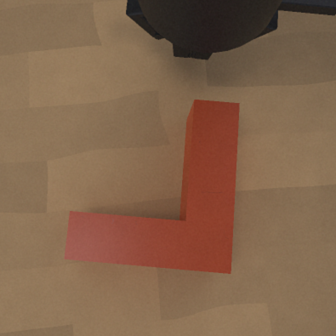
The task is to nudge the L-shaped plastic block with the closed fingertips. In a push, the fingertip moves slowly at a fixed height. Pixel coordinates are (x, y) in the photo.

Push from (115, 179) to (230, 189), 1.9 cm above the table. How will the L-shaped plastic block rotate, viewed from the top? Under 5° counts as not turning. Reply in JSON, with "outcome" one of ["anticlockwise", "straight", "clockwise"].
{"outcome": "clockwise"}
